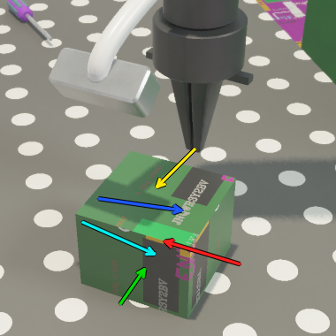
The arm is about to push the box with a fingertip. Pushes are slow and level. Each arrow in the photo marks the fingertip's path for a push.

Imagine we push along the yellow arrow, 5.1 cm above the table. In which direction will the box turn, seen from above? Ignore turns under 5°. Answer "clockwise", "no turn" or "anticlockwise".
anticlockwise
